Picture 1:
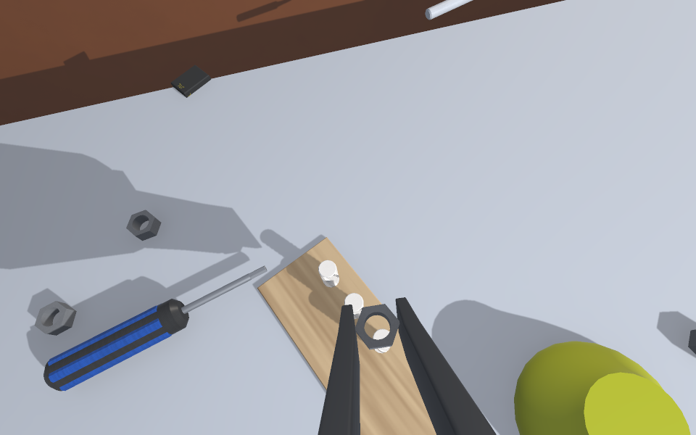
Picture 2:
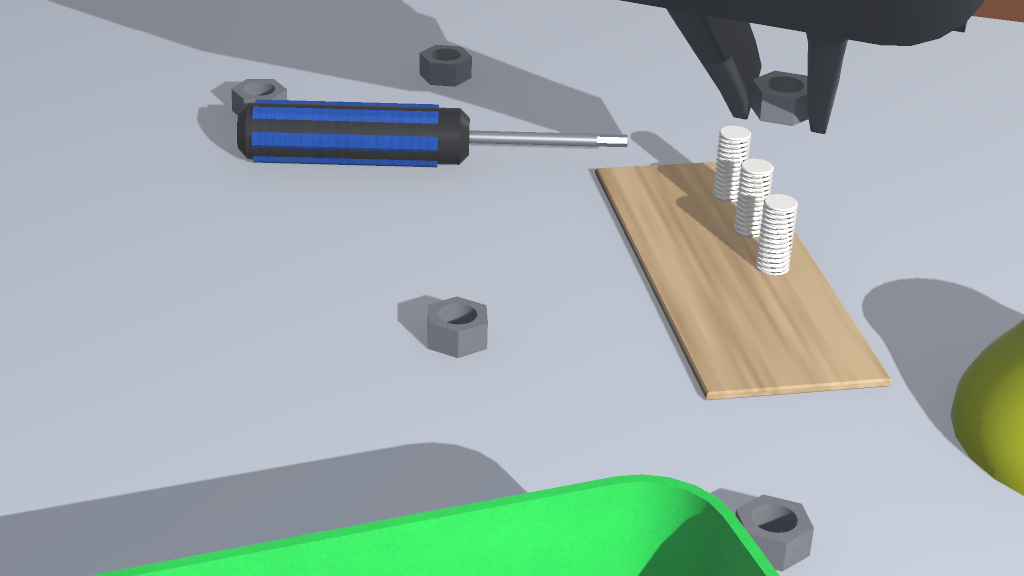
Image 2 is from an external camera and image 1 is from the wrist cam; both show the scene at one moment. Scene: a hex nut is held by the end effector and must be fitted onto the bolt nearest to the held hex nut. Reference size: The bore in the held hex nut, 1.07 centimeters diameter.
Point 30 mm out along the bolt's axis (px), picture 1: (385, 330)
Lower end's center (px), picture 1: (377, 328)
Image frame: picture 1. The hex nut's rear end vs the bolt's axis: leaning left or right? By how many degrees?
1 degree left
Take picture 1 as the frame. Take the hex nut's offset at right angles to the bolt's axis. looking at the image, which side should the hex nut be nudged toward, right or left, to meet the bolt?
right
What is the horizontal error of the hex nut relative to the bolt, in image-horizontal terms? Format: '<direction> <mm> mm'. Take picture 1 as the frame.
left 3.3 mm
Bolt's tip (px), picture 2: (780, 201)
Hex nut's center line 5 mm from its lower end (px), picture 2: (784, 95)
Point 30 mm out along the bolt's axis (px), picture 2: (793, 106)
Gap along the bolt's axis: 26.9 mm
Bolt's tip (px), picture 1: (382, 338)
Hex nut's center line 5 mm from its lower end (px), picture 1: (377, 326)
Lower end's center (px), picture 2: (782, 112)
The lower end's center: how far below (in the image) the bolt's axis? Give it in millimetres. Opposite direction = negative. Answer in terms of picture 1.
-1.4
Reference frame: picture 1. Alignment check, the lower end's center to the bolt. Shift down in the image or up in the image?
Down
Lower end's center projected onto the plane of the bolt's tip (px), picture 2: (771, 196)
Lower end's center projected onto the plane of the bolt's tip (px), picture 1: (375, 336)
